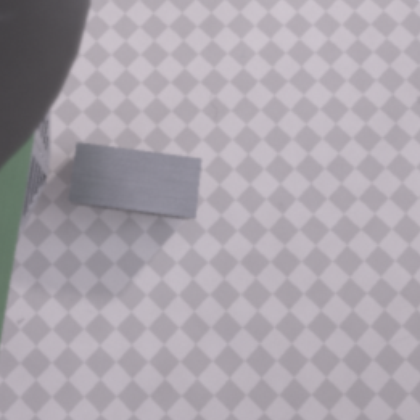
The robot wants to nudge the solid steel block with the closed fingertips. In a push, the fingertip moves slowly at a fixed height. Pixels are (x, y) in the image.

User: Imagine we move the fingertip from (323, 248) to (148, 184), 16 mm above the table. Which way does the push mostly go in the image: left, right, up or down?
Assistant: left

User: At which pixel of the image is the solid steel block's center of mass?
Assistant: (133, 182)

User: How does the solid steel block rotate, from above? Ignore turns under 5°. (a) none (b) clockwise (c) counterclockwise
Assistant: a
